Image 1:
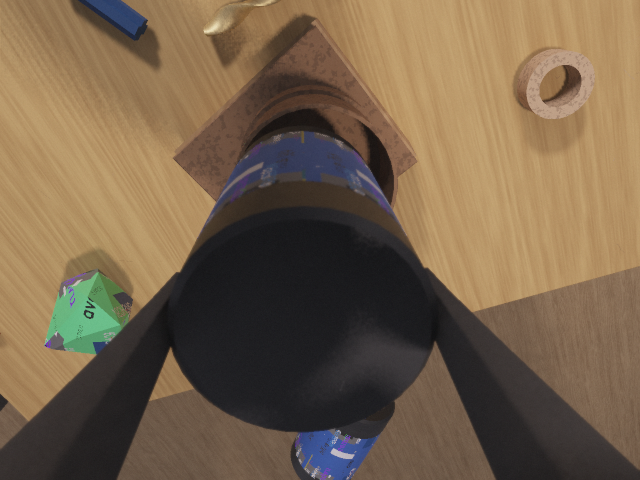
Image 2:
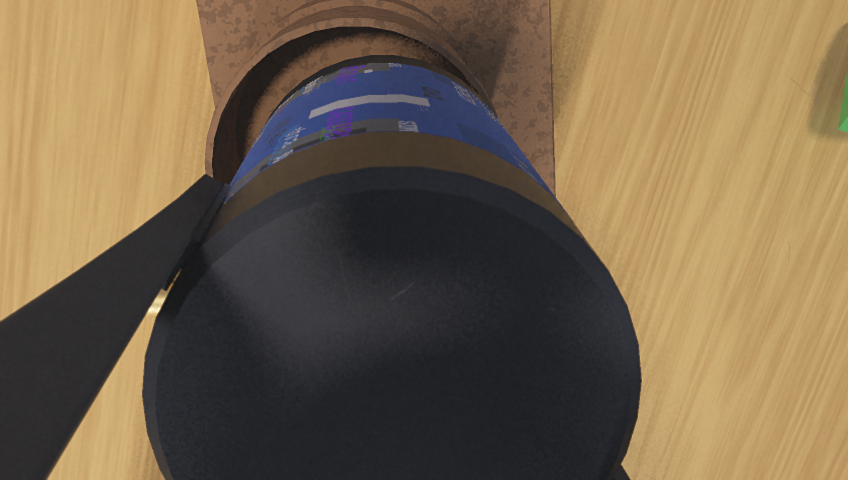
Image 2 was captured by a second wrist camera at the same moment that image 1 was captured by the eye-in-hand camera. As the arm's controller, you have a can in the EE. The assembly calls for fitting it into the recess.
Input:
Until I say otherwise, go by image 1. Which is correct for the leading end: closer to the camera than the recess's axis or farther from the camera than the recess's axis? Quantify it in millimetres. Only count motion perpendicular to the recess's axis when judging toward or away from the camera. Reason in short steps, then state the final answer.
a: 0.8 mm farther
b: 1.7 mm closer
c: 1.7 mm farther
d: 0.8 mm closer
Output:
Image 1: leading end at (302, 197), recess at (316, 189)
Image 2: leading end at (383, 186), recess at (357, 173)
Let g be the gap along the axis, d the offset away from image 1's camera, and s the offset to the right in image 1
s ≈ -6.1 mm
In image 1 it looks 2.8 mm out along the axis: 0.3 g + 0.95 d + 0.05 s = 2.8
In image 2 it looks 2.6 mm out along the axis: 0.27 g - 0.85 d - 0.45 s = 2.6
Solving: g = 4.9 mm, d = 1.7 mm
Final answer: c
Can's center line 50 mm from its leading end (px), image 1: (303, 247)
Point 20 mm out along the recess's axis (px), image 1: (317, 204)
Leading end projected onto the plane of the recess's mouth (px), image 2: (383, 180)
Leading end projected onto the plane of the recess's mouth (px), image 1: (302, 193)
